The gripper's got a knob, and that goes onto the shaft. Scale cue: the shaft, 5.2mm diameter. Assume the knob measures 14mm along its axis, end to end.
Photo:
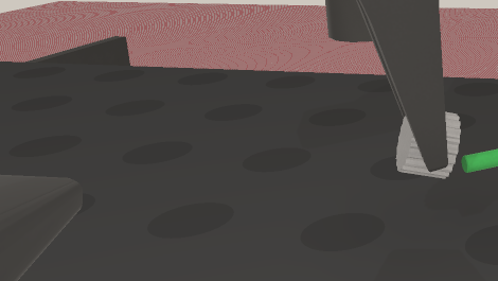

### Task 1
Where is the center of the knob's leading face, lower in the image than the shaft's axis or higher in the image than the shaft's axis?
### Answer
higher

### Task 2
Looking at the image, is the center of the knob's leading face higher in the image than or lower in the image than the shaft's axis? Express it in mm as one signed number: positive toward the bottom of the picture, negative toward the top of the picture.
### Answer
-6.2

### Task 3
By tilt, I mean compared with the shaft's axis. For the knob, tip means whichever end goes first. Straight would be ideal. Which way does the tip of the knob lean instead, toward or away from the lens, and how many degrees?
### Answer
Toward the lens, 2.3°

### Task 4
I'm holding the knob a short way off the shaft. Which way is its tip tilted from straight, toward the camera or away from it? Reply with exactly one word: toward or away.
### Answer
toward

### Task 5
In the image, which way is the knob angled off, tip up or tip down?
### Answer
Tip down

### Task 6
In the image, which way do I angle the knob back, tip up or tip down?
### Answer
Tip up

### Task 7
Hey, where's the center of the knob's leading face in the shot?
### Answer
(450, 146)

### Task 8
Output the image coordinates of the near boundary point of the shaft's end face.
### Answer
(467, 164)

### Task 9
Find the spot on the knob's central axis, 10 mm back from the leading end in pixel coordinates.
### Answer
(417, 140)

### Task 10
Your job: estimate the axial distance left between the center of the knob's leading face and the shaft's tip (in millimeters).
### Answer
3.4

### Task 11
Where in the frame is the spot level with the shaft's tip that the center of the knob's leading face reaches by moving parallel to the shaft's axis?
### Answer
(461, 143)

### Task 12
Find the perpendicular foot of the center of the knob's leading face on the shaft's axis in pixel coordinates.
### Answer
(453, 166)
